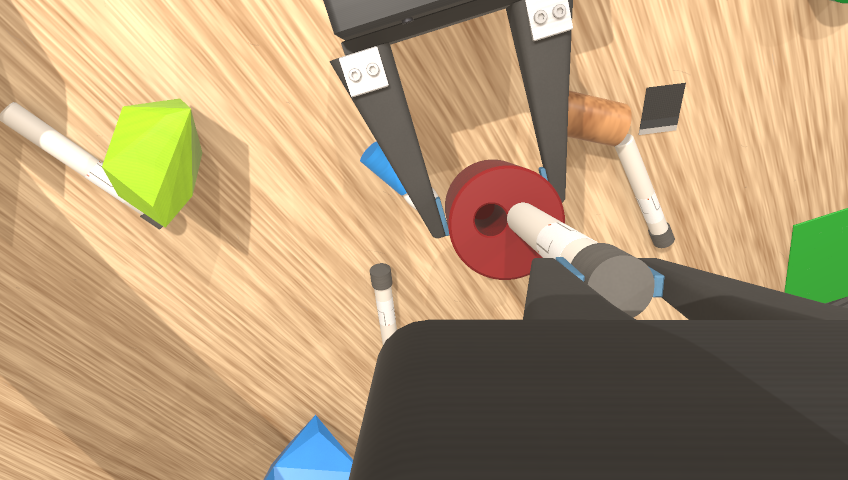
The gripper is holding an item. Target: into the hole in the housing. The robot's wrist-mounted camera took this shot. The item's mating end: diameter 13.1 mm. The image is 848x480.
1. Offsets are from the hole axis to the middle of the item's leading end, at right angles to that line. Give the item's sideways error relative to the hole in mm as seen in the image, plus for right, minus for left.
+12.9 mm

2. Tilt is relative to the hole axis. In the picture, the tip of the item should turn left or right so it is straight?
right

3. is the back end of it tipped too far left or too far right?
right

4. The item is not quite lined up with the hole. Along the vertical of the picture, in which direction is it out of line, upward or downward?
Upward

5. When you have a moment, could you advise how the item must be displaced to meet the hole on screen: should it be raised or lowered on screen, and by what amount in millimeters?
Lowered, 1.3 mm

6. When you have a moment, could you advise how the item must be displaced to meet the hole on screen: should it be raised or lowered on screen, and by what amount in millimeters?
Lowered, 1.3 mm
